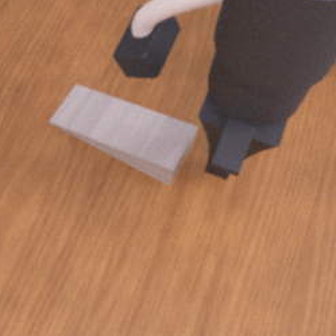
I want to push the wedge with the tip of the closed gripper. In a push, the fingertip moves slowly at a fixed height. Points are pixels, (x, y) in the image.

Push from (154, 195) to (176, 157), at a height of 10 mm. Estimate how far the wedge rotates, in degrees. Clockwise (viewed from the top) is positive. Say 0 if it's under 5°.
-24
